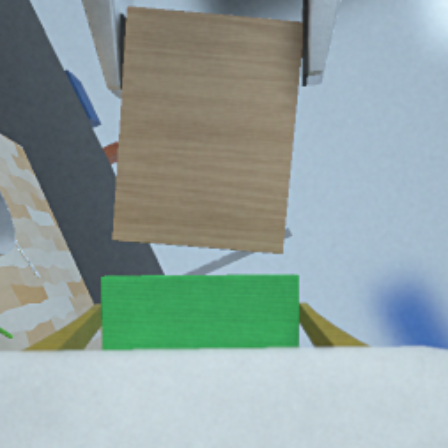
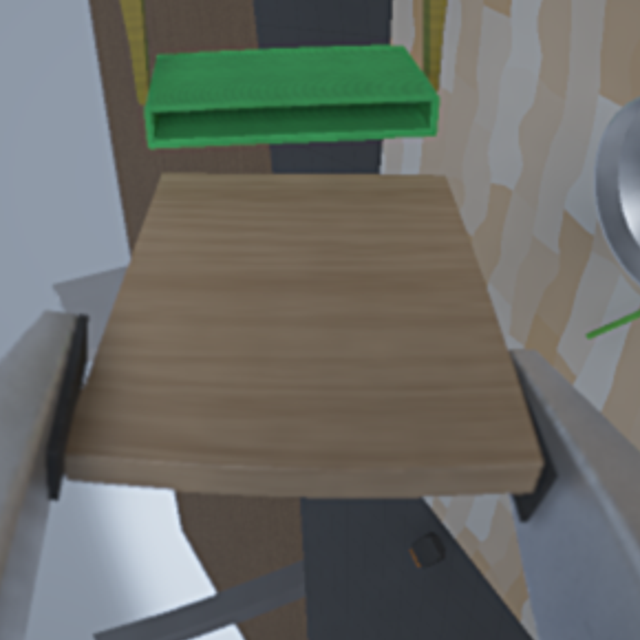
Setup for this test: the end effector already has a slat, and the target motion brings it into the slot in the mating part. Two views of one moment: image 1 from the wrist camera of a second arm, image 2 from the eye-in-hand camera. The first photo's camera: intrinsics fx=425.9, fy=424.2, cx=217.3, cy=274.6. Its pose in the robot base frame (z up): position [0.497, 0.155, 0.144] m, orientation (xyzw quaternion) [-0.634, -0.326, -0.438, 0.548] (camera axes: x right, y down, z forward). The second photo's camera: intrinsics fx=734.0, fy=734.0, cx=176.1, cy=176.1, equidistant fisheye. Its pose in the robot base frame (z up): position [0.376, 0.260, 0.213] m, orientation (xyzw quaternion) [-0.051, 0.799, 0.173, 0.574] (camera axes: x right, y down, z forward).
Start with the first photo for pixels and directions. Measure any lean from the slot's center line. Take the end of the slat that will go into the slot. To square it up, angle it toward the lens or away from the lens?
Toward the lens
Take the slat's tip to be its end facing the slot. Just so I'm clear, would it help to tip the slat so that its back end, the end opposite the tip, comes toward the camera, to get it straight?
No
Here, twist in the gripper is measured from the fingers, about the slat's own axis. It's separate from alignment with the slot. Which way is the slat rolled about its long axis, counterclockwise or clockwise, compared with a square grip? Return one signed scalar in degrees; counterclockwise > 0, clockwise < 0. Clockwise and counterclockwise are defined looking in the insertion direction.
9
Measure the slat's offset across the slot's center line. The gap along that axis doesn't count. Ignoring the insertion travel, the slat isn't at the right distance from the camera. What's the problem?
It's too far from the camera.
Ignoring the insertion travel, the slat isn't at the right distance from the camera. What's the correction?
Bring it closer to the camera.
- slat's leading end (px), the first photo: [198, 247]
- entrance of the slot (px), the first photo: [200, 275]
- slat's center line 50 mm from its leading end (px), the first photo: [208, 118]
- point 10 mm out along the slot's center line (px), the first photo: [200, 248]
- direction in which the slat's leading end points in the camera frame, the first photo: [-0.08, 0.99, 0.08]
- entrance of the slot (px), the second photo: [294, 121]
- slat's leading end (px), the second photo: [303, 185]
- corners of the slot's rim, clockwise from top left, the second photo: [152, 113], [432, 102], [430, 130], [155, 141]
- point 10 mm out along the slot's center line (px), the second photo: [298, 139]
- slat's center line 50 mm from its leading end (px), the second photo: [304, 317]
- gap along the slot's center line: 10.8 mm
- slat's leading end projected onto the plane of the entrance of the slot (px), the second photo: [299, 164]
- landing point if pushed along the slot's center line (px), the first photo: [198, 274]
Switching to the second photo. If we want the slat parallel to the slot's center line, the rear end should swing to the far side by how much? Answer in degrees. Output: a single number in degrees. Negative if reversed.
3
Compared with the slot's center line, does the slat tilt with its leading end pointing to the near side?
no
